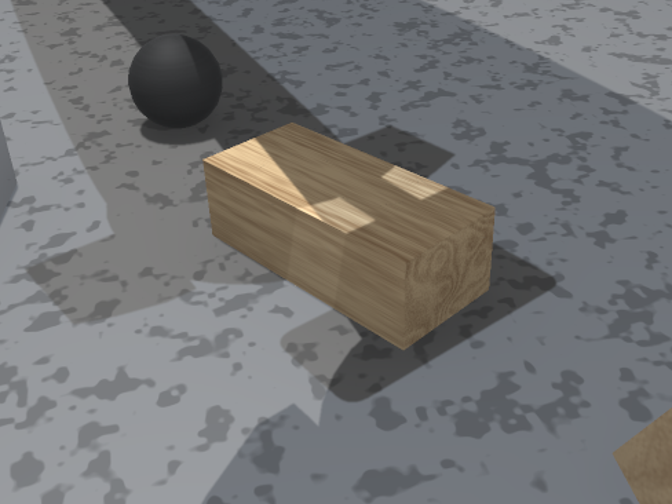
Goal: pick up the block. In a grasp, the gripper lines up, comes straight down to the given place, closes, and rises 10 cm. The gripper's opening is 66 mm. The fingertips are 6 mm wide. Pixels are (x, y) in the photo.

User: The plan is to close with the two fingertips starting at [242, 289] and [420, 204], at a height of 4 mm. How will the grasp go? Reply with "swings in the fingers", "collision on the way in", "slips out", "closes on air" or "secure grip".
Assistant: secure grip
